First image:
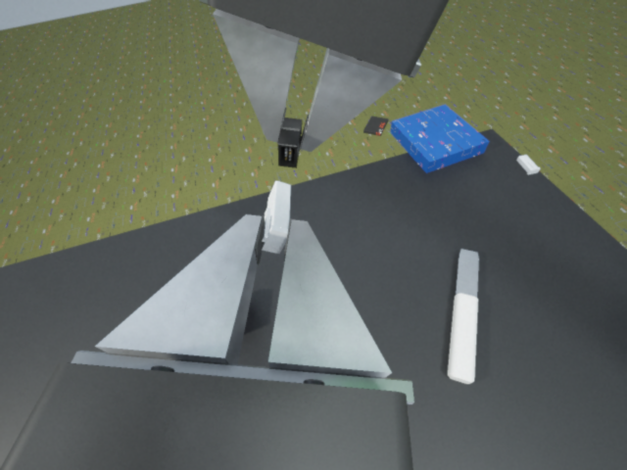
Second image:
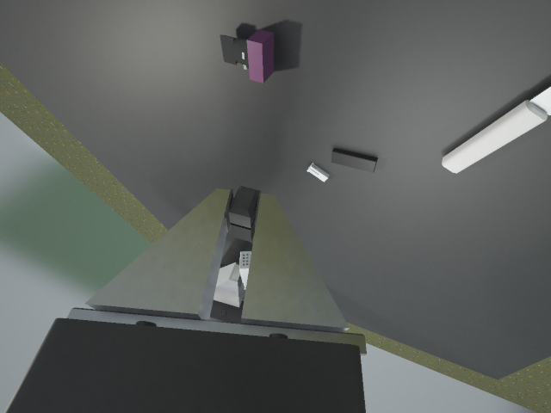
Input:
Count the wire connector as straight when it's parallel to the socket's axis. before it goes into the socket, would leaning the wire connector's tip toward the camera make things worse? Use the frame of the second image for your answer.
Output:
no

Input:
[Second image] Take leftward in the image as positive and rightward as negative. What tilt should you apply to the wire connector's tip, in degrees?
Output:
-3°

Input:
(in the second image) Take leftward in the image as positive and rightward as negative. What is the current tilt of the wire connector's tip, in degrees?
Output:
3°

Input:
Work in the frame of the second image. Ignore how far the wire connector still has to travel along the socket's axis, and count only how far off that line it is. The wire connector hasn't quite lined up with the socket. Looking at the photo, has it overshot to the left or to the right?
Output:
It has overshot to the left.

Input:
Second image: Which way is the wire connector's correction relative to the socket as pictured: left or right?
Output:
Right

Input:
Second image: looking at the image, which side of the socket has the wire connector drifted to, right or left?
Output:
left

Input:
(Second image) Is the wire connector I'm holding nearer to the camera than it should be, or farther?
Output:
It's nearer than it should be.
